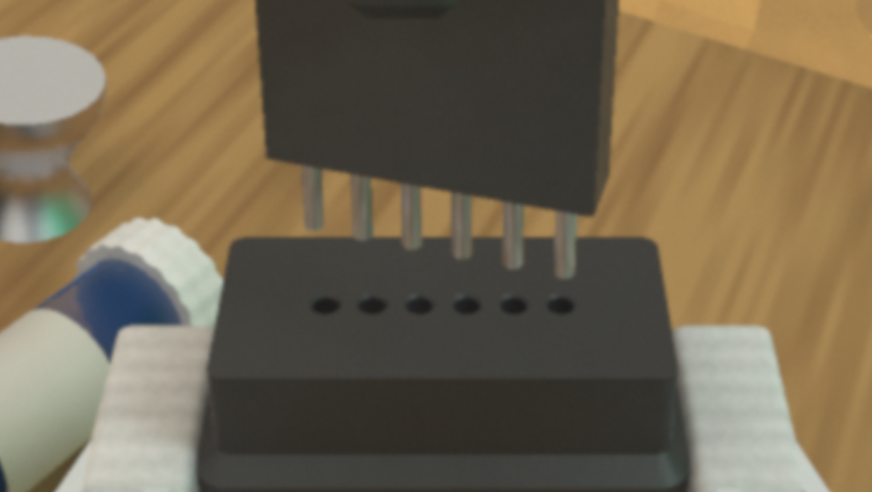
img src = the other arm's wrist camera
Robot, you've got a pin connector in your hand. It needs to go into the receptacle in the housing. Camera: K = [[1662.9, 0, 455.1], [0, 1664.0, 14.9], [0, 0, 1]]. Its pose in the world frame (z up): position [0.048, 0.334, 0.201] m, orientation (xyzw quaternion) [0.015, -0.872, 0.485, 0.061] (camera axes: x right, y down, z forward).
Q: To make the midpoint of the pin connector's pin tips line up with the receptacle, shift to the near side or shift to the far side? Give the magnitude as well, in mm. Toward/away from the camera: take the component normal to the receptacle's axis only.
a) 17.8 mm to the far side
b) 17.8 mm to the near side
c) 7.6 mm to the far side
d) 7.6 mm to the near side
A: c

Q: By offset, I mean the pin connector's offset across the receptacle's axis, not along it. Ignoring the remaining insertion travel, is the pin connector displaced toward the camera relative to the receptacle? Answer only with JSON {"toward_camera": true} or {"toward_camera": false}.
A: {"toward_camera": true}

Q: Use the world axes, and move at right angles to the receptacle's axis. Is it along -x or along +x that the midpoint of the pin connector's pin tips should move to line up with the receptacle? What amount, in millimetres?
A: -x, 0.6 mm

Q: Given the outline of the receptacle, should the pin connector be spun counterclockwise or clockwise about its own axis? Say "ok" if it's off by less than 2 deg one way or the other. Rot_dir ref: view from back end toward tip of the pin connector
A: counterclockwise

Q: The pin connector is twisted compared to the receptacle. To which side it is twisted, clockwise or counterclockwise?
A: Clockwise

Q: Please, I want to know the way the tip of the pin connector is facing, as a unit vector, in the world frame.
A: [-0.12, 0.02, -0.99]

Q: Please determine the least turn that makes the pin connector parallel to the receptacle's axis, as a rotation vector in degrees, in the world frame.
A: [0, 0, 0]

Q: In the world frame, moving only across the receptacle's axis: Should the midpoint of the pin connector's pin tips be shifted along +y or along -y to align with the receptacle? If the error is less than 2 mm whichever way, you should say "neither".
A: -y

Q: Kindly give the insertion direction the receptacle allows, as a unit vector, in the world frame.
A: [-0.12, 0.02, -0.99]
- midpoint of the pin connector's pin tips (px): (436, 247)
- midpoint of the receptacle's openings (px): (443, 303)
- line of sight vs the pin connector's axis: 51 deg
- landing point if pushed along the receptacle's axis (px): (437, 374)
